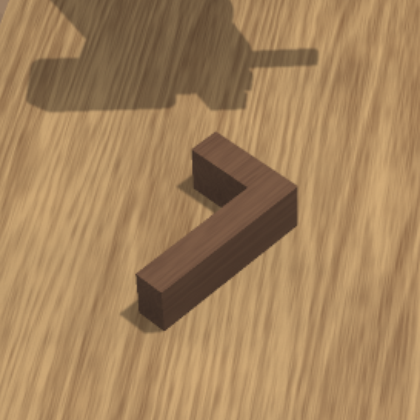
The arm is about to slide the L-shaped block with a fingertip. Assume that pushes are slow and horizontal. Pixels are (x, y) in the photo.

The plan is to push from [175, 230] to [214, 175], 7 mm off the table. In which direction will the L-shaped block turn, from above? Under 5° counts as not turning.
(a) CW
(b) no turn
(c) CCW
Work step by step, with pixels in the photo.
In the photo, it goes mostly up.
The center of mass is at [223, 227]. Projected to the push's height, it's at [223, 239].
The push's line passes left of the center of mass.
Pushing up, left of the center of mass, turns it clockwise.
Answer: a
